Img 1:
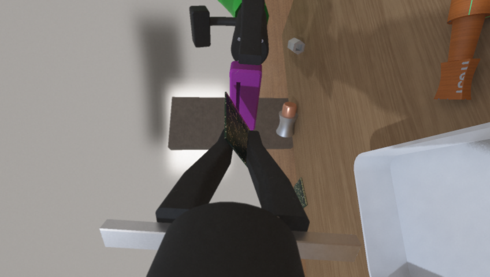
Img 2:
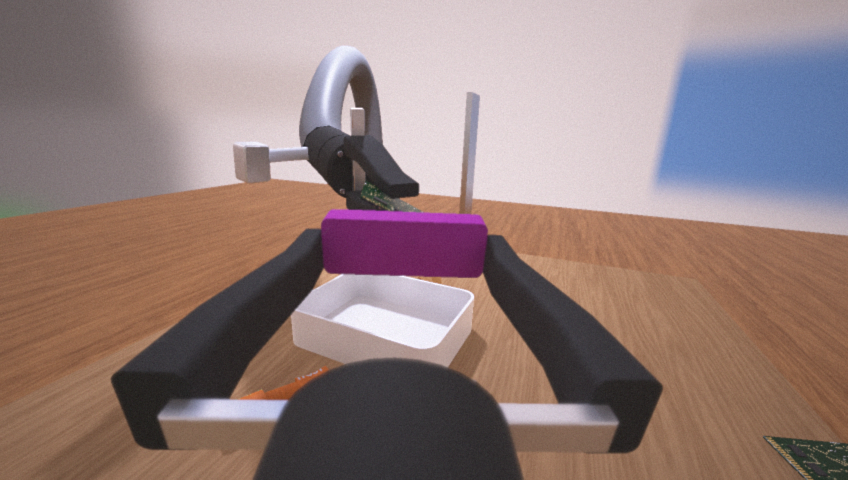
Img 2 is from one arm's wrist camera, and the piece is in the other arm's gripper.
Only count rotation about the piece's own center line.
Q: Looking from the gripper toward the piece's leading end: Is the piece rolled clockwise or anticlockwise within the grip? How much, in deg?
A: 28° anticlockwise
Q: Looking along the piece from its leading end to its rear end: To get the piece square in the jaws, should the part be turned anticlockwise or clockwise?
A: Anticlockwise
